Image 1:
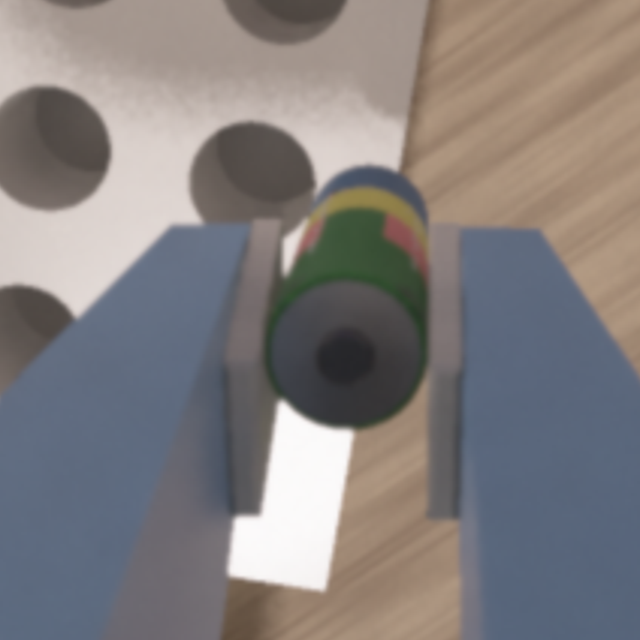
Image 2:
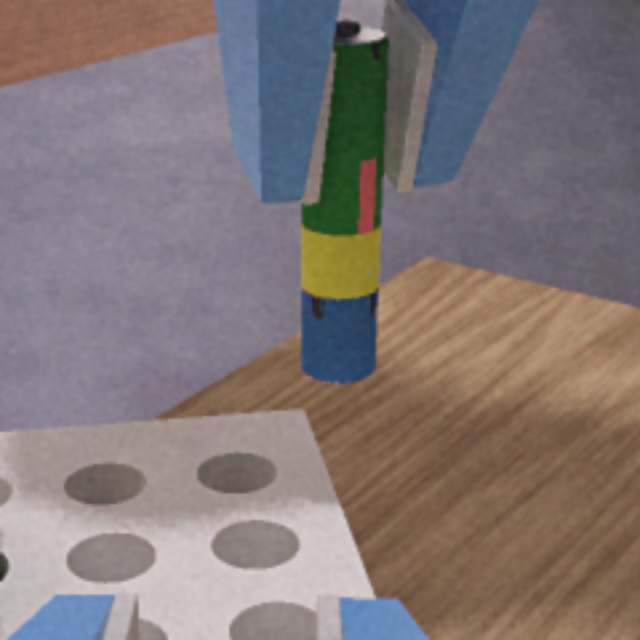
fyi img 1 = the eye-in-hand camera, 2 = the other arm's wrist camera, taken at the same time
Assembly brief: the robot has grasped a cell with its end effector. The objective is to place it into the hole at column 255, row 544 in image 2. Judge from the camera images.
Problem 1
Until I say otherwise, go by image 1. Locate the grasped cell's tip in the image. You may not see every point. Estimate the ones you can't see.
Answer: [369, 221]
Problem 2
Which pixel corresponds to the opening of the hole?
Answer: [252, 184]
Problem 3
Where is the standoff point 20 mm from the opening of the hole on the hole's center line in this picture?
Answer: [229, 224]
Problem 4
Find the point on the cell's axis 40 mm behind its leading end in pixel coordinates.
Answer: [348, 337]
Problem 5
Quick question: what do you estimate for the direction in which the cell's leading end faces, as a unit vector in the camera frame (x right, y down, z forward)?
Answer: [0.01, -0.18, 0.98]
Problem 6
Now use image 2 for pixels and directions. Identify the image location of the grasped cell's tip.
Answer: [338, 369]
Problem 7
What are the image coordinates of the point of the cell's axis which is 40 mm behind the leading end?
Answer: [344, 69]
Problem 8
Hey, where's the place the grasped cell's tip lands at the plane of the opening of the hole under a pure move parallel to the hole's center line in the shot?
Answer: [334, 523]
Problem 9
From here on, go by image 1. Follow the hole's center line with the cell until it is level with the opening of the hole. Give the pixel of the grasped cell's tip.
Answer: [378, 170]
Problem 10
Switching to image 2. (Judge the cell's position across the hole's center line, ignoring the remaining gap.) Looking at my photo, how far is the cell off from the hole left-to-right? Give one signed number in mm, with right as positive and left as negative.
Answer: +12 mm
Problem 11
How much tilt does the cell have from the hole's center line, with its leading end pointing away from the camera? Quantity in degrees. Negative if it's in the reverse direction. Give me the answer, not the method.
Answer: -1
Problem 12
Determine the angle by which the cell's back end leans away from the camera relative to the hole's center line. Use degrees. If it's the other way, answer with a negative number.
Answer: 1
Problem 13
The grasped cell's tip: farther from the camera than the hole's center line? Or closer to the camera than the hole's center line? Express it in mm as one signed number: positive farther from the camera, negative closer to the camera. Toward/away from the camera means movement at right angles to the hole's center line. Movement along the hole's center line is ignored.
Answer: 6
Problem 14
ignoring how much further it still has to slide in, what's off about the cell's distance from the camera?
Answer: it's too far
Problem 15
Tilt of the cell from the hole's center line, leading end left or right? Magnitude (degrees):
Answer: 0°
